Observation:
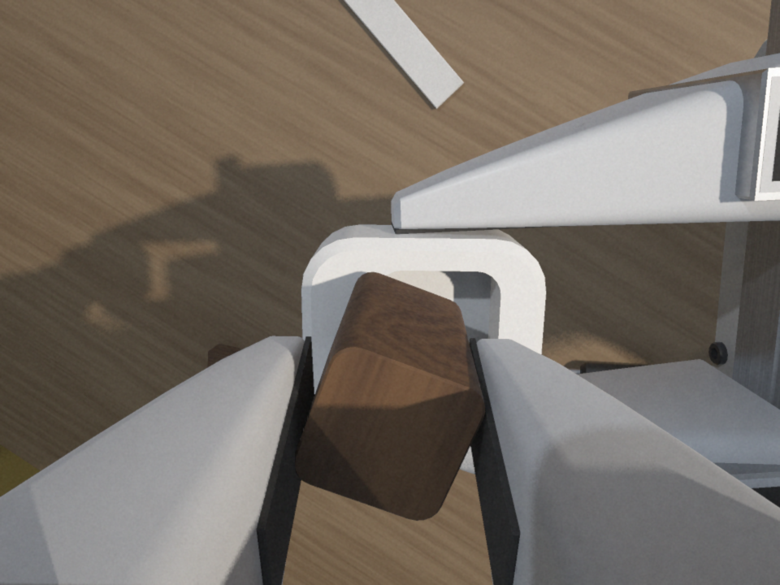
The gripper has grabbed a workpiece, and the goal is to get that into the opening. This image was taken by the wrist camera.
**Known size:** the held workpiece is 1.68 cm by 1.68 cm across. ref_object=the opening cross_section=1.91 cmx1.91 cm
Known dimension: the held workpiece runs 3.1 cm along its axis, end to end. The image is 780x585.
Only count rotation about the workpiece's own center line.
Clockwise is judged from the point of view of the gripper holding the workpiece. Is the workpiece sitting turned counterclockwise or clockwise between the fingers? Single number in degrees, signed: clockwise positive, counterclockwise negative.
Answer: 20
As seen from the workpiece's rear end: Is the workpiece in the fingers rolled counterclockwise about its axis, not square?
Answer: no
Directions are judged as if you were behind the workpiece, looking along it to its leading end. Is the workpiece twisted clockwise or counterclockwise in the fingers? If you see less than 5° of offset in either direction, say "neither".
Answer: clockwise
